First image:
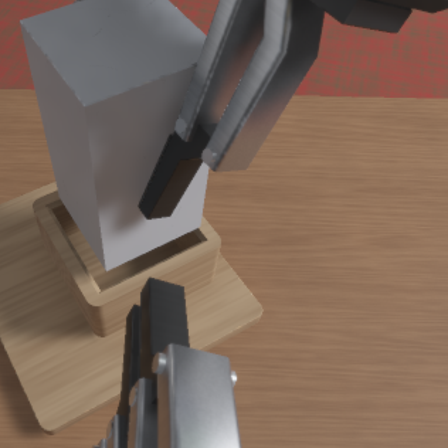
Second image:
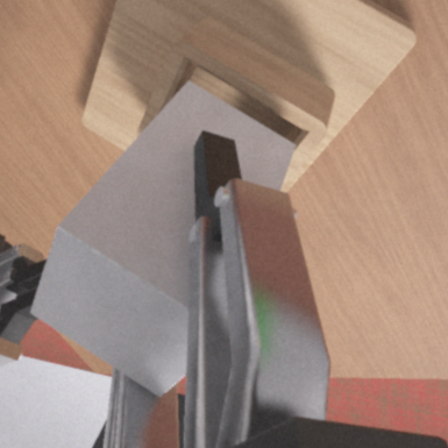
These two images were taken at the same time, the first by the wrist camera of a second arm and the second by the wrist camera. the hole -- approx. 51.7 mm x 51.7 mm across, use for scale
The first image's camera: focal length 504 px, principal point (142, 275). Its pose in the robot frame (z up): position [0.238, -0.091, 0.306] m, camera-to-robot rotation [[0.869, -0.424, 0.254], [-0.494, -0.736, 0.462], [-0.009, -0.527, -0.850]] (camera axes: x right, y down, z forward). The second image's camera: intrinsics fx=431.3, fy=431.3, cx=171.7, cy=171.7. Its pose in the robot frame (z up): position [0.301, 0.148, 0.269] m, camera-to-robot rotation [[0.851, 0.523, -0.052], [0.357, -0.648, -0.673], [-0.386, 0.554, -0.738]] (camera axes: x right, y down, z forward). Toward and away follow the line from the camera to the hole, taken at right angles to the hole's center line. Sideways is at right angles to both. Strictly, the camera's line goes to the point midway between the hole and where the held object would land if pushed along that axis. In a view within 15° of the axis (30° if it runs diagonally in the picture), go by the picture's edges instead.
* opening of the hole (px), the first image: (124, 222)
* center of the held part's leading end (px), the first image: (128, 212)
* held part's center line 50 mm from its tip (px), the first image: (123, 126)
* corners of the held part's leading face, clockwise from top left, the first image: (59, 197), (147, 160), (200, 227), (106, 272)
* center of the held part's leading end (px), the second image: (215, 154)
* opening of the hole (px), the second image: (215, 143)
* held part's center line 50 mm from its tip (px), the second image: (168, 234)
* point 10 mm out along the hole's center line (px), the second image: (208, 156)
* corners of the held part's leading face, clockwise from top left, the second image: (189, 80), (296, 144), (238, 217), (149, 162)
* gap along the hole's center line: 6.2 mm
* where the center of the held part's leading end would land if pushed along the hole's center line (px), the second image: (220, 146)
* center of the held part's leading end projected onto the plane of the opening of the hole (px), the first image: (128, 220)
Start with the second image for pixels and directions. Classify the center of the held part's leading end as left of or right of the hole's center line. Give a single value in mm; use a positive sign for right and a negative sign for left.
2.3
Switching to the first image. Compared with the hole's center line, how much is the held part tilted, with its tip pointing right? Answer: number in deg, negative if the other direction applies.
0
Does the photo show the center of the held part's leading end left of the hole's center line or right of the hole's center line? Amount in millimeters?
right, 2.0 mm
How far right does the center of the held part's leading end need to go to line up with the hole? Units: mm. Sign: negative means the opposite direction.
-2.0
